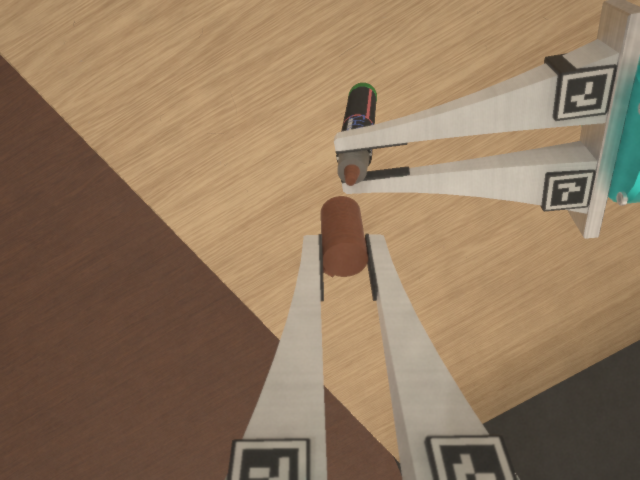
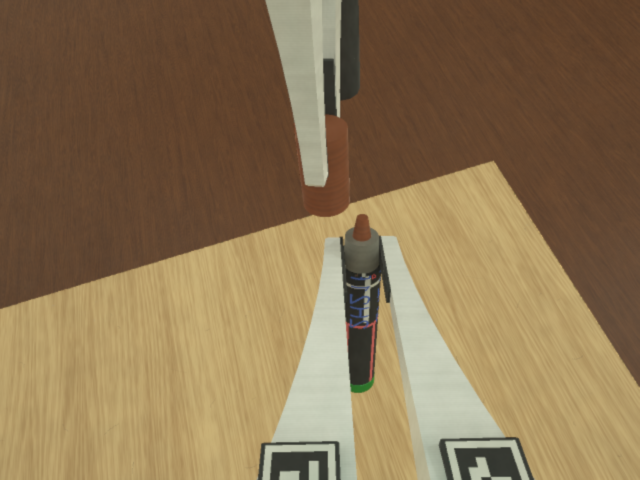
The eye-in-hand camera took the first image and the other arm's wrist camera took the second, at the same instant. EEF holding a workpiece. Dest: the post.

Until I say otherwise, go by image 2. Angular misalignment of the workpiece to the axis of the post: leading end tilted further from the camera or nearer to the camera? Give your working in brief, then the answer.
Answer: Leading end at [326, 202]
10 mm back along its center line: [324, 179]
If it were straight, that would be at [325, 176]
The difference has a component of 2.2 px nearer to the camera
At about 1.49 px/mm, that's 2.2 / 1.49 = 1.5 mm
Its tail end leans asin(1.5 / 10) = 9° that way, so its leading end points further from the camera
=> further
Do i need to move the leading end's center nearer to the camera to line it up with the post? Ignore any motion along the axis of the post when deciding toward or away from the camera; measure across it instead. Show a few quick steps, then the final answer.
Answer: Image 2: leading end at [326, 202], post at [362, 217]
Image 1: leading end at [340, 212], post at [350, 181]
Let g be the gap along the axis, d the offset away from image 2's camera, and s the offset to the right in image 2
s ≈ -12.3 mm
In image 2 it looks 4.8 mm out along the axis: 0.83 g + 0.56 d + 0.03 s = 4.8
In image 1 it looks -2.3 mm across the axis (right is positive): -0.97 d - 0.22 s = -2.3
Solving: g = 2.7 mm, d = 5.2 mm
=> yes
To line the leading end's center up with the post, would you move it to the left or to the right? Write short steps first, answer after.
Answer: Leading end at [326, 202], post at [362, 217]
Gap along the axis ≈ 2.8 mm
Pushed straight on, it lands at [326, 208]
Its miss has a component of 35.7 px to the left
Scale that way ≈ 2.91 px/mm
Offset = 35.7 / 2.91 = 12.3 mm
=> right
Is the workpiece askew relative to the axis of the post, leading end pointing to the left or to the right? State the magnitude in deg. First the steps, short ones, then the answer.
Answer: Leading end at [326, 202]
10 mm back along its center line: [324, 179]
If it were straight, that would be at [325, 176]
The difference has a component of 1.0 px to the left
At about 3.02 px/mm, that's 1.0 / 3.02 = 0.3 mm
Its tail end leans asin(0.3 / 10) = 2° that way, so its leading end points to the right
=> 2 degrees right
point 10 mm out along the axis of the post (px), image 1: [348, 195]
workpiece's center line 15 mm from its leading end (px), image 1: [342, 235]
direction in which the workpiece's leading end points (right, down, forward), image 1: [-0.02, -0.63, 0.77]
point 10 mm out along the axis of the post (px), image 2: [363, 191]
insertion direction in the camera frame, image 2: [0.03, 0.80, 0.60]
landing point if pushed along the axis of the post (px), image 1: [341, 208]
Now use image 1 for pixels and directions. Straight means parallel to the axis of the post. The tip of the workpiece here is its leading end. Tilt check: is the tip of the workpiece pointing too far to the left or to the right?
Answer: left
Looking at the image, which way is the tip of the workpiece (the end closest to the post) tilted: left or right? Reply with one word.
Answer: left
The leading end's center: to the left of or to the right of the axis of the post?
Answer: left
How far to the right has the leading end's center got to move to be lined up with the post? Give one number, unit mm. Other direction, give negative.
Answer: 2.1
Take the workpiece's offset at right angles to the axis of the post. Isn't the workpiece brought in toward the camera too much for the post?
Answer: No
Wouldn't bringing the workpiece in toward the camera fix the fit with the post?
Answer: Yes
